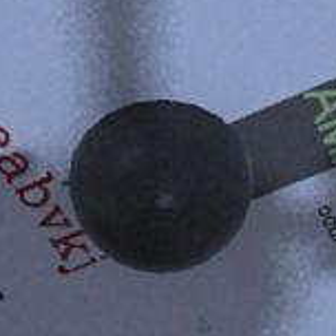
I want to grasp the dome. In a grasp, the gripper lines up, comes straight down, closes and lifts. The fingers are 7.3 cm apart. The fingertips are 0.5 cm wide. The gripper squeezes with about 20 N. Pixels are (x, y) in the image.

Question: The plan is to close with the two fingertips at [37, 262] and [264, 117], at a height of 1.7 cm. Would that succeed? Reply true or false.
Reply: false
